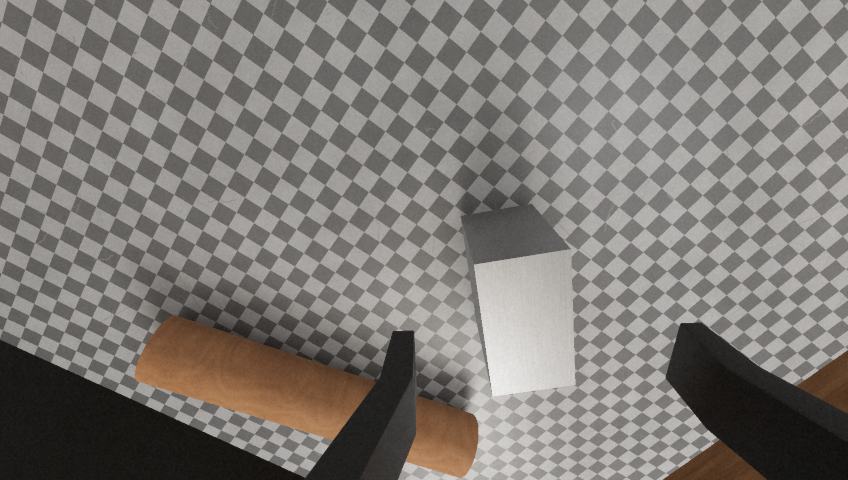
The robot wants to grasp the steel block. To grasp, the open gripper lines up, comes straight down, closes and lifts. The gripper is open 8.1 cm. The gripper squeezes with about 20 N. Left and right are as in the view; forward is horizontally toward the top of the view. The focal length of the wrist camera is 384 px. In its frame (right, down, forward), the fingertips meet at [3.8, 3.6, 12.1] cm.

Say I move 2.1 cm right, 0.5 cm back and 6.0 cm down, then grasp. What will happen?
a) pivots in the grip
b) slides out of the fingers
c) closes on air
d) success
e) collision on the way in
d

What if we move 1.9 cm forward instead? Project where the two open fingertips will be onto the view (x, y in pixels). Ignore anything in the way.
[415, 308] and [688, 300]

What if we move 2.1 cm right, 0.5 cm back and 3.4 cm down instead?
[469, 312] and [671, 306]

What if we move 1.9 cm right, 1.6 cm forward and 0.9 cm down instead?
[475, 301] and [729, 294]

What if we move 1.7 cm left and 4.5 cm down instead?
[377, 288] and [569, 282]

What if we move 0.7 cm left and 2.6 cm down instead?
[397, 312] and [611, 306]

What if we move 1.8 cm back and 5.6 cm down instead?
[417, 308] and [591, 304]

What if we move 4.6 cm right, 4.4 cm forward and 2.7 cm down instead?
[551, 199] and [793, 192]

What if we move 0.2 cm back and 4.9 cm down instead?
[417, 287] and [603, 282]
